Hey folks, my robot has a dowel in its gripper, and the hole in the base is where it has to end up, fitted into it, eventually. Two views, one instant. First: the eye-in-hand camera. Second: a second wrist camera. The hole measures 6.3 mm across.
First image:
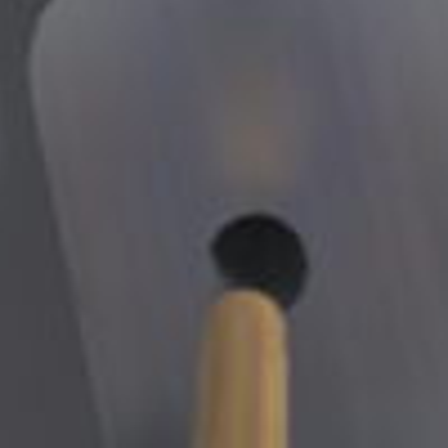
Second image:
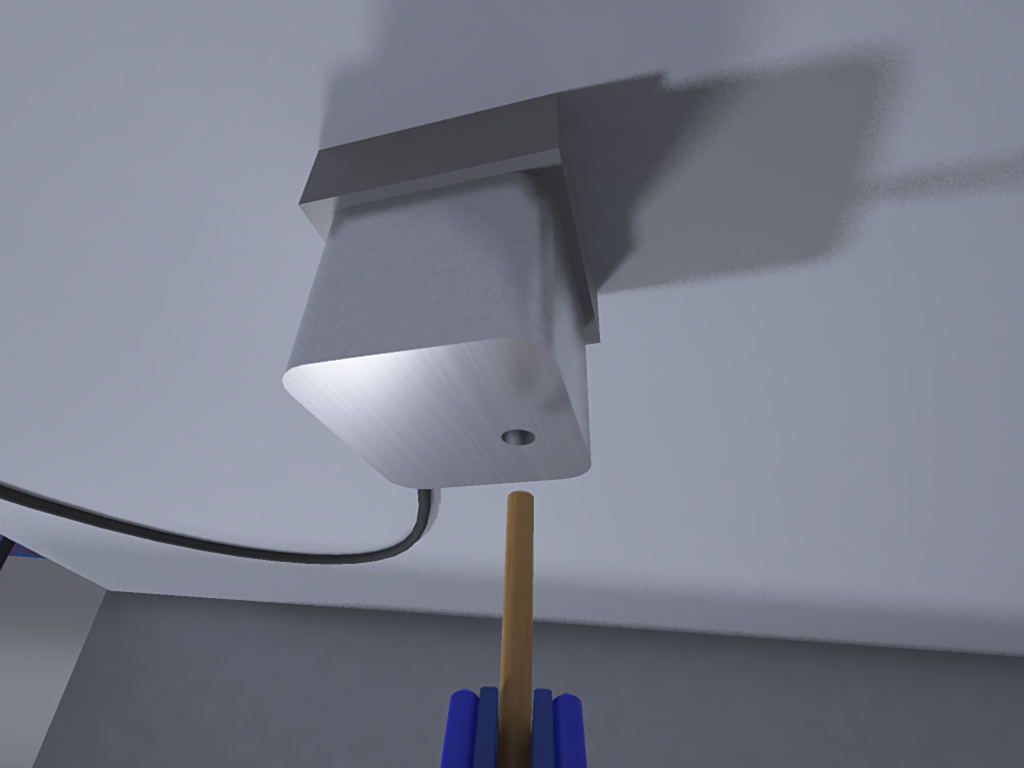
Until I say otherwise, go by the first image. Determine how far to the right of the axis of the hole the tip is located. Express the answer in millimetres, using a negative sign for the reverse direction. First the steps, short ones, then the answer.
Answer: Tip at (244, 330), hole at (257, 266)
Gap along the axis ≈ 10.9 mm
Pushed straight in, it lands at (245, 265)
Its miss has a component of 11.6 px to the left
Scale that way ≈ 16.21 px/mm
Offset = 11.6 / 16.21 = 0.7 mm
Answer: -0.7
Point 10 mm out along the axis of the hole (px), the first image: (256, 325)
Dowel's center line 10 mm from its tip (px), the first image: (241, 402)
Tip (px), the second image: (520, 494)
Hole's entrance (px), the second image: (518, 437)
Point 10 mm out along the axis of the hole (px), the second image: (516, 489)
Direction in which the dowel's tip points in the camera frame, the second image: [0.03, -0.84, 0.54]
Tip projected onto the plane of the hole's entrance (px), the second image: (522, 437)
